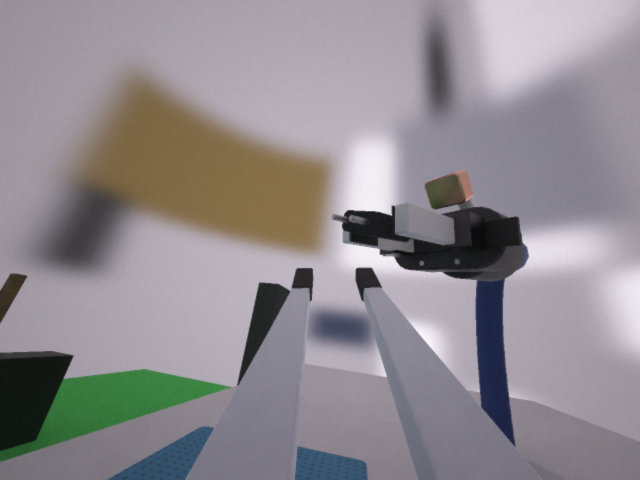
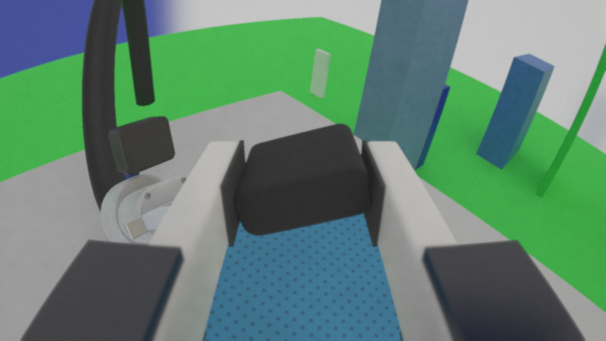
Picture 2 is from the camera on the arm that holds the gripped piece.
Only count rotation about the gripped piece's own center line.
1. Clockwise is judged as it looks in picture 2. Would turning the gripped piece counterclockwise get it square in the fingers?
No
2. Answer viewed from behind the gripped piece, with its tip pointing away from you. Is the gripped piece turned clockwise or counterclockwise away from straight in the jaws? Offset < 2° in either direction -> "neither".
Counterclockwise
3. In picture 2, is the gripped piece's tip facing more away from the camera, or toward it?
Away
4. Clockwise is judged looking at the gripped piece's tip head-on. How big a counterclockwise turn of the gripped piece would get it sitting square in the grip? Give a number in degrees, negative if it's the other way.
15
